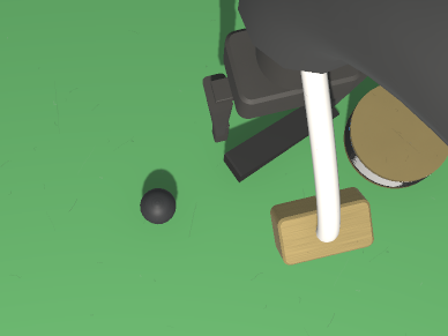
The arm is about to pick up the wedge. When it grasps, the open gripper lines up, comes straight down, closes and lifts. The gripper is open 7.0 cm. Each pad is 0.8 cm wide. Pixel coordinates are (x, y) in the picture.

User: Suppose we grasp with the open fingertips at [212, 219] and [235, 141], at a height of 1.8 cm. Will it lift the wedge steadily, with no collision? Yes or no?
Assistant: No
